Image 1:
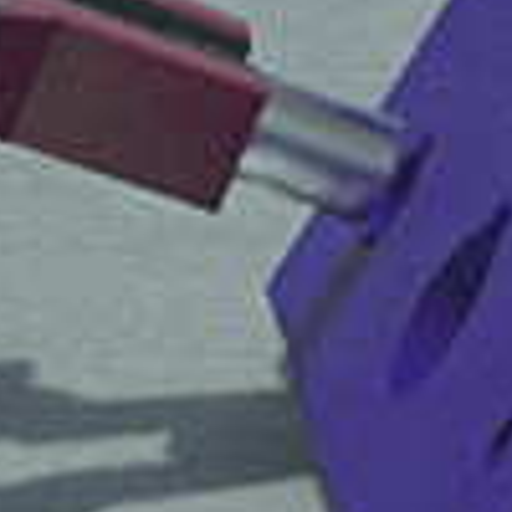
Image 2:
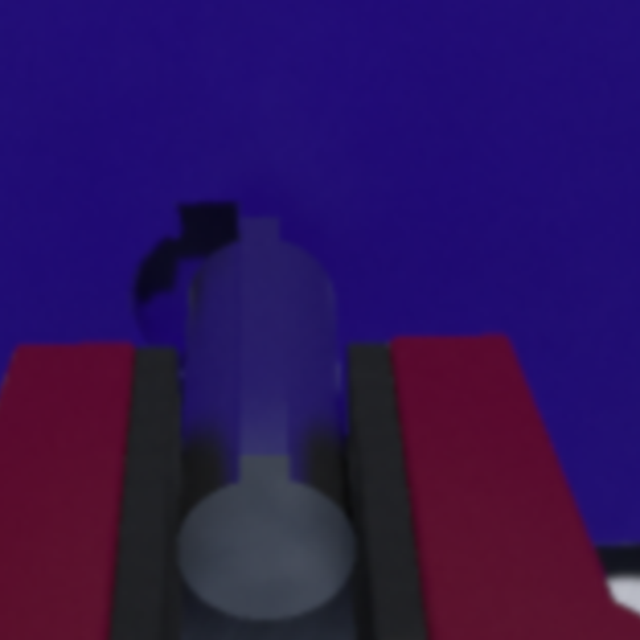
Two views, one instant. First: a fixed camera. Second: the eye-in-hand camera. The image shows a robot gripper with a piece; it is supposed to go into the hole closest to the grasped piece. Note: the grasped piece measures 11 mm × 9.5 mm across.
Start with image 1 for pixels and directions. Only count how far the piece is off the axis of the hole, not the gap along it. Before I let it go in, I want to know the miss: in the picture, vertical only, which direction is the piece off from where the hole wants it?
Up
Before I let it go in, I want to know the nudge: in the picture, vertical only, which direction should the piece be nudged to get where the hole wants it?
Down
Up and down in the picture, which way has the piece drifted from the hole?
Up
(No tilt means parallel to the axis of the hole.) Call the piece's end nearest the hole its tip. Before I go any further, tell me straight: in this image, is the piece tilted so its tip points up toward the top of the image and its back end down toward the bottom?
Yes
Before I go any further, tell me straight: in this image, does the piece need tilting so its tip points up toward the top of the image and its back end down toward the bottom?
No
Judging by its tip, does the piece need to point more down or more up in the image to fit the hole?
down
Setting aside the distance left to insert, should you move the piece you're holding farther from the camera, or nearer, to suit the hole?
Farther
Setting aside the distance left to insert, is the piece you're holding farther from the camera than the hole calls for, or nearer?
Nearer
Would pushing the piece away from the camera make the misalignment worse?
No
